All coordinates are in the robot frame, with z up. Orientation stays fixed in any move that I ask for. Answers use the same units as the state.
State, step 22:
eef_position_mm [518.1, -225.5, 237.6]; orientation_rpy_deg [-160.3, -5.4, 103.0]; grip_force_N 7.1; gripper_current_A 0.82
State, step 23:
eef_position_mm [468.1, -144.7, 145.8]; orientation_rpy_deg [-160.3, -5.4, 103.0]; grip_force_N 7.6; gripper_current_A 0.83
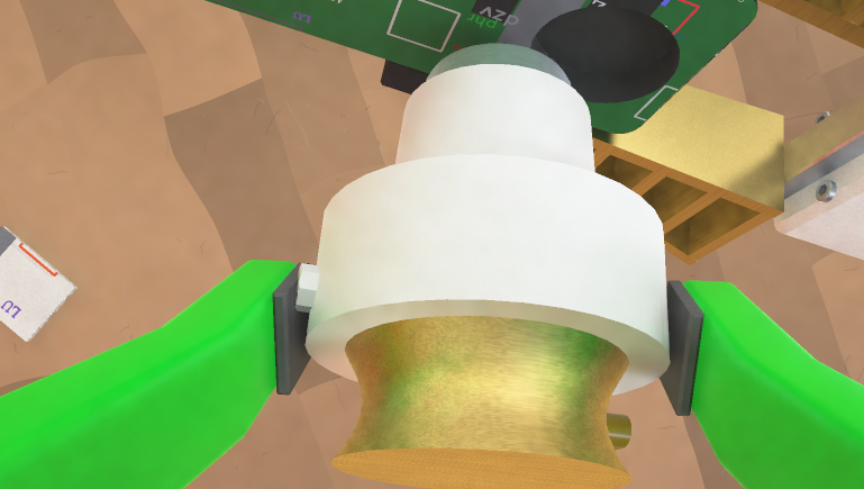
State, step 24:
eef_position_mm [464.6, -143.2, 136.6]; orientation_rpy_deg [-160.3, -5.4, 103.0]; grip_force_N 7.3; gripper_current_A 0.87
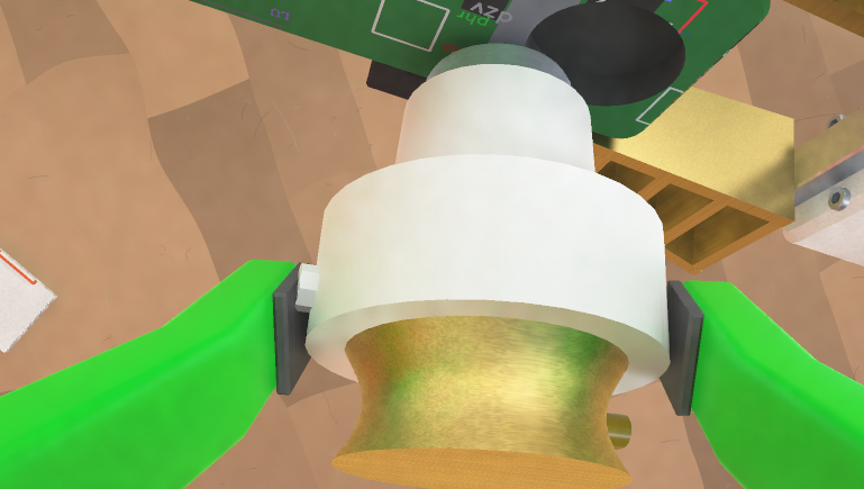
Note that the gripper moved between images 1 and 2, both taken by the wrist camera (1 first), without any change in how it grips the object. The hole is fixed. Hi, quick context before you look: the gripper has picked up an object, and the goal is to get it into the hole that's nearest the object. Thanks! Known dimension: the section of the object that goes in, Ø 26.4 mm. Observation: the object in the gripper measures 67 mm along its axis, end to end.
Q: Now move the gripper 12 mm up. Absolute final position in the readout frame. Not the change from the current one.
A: [464.6, -143.2, 148.6]
